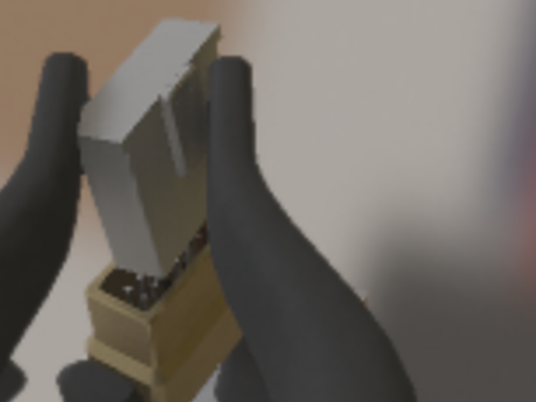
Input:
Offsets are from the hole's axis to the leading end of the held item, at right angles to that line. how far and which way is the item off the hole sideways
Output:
1.5 mm right

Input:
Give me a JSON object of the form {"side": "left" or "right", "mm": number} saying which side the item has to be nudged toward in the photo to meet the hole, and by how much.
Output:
{"side": "left", "mm": 1.5}

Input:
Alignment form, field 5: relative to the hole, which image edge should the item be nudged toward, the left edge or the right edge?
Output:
Left edge

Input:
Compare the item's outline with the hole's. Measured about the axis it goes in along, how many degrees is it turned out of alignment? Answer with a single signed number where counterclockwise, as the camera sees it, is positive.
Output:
+6 degrees

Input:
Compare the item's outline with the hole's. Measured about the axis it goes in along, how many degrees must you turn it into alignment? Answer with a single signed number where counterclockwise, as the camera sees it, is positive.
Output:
-6 degrees

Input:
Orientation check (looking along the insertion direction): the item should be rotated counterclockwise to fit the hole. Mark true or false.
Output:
False

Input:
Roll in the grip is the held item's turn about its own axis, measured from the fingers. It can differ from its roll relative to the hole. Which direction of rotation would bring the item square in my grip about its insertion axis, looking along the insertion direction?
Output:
Counterclockwise

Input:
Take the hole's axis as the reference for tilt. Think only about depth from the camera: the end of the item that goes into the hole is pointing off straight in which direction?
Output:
Toward the camera

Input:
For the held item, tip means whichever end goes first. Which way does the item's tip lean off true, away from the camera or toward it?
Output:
Toward

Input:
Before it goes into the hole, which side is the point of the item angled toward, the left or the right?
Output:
It's angled toward the right.

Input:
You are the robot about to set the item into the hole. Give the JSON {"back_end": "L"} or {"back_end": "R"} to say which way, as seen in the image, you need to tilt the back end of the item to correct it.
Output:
{"back_end": "R"}

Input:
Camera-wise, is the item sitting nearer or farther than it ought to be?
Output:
farther

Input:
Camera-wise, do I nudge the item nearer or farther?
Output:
nearer
